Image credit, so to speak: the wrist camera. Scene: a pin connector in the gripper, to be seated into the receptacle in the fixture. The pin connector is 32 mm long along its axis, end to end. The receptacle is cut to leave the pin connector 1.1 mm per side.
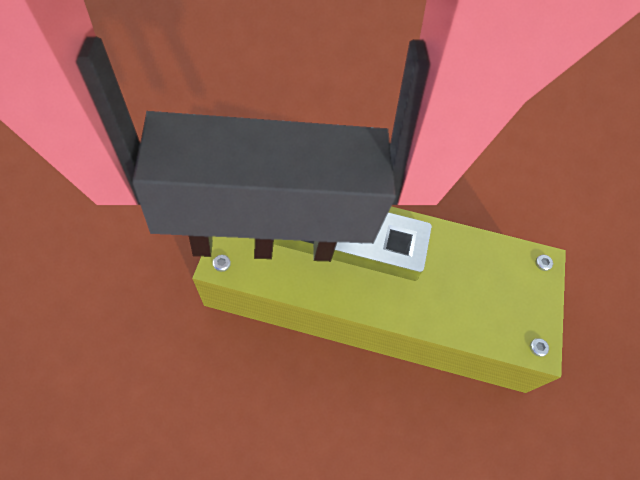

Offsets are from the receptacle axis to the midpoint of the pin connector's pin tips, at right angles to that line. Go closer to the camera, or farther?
Farther.

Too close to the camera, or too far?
Too close.

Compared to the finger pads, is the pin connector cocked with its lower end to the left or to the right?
Left

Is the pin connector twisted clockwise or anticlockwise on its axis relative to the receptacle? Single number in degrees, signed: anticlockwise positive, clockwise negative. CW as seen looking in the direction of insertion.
16

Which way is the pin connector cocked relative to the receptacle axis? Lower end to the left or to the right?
Left

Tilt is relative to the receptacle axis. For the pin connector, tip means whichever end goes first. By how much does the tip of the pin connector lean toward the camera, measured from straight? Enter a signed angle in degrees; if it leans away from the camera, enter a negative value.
2°

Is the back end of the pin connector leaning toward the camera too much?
No
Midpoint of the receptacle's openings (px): [352, 228]
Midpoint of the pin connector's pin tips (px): [263, 251]
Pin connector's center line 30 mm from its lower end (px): [269, 161]
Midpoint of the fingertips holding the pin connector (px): [269, 194]
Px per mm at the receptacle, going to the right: 4.1
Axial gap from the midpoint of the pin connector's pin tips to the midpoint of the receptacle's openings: 15.1 mm
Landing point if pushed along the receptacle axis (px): [266, 279]
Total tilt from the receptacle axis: 4°
